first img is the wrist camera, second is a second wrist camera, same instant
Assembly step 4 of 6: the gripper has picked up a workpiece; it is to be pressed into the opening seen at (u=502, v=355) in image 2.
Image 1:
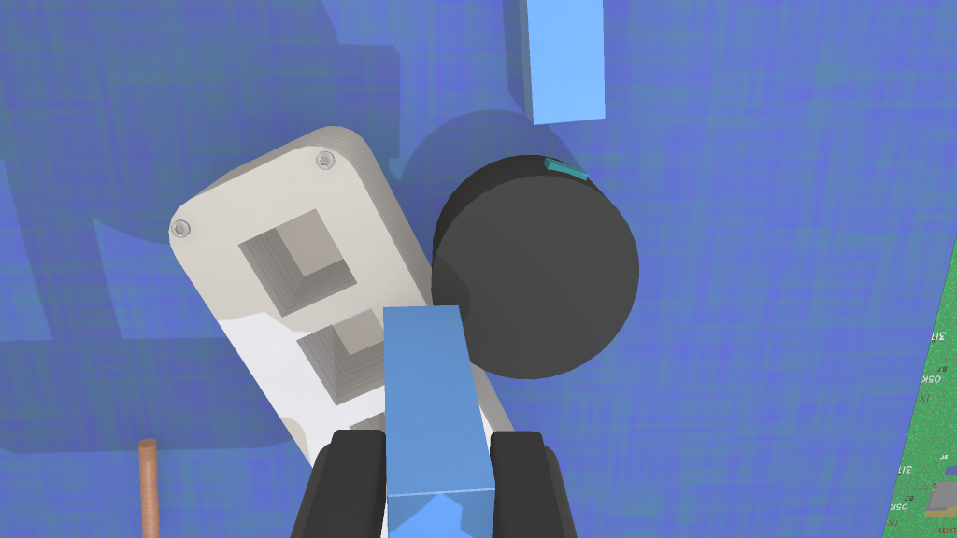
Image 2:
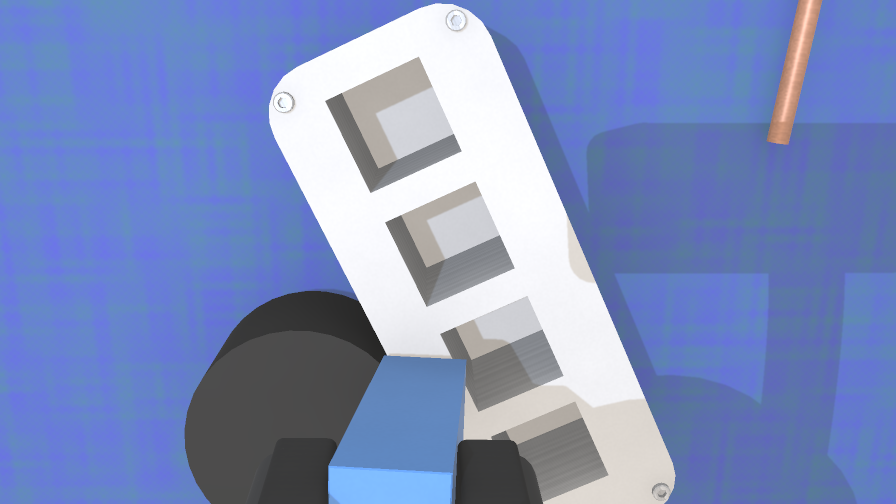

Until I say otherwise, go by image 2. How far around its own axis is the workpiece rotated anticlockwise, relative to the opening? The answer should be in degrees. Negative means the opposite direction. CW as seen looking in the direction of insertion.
-26
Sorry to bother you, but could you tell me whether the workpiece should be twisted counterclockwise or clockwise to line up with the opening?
Counterclockwise
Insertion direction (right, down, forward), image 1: [-0.05, -0.34, 0.94]
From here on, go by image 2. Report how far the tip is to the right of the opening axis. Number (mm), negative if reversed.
-19.6
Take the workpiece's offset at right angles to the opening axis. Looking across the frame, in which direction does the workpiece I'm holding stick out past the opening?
To the left.
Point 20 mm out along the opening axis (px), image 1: (343, 394)
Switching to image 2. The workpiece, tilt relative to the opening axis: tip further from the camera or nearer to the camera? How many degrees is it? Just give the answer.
Further, 8°
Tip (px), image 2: (423, 397)
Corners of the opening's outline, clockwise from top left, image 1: (296, 340), (370, 307), (408, 374), (336, 406)
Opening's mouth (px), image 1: (352, 357)
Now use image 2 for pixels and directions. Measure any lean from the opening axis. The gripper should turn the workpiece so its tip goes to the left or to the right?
So the tip goes to the left.
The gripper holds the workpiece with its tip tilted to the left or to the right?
The tip is tilted to the right.
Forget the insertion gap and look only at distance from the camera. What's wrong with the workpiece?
Too far from the camera.
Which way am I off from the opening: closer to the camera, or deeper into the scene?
Deeper into the scene.
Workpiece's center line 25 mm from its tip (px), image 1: (426, 396)
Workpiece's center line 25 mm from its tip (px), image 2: (413, 435)
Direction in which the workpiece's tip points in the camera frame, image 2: [0.06, -0.14, 0.99]
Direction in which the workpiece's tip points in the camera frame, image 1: [-0.13, -0.46, 0.88]
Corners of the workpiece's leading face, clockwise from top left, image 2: (384, 355), (466, 359), (463, 438), (382, 434)
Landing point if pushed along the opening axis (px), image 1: (421, 329)
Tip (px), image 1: (420, 337)
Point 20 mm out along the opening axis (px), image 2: (510, 392)
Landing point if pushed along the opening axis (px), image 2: (423, 387)
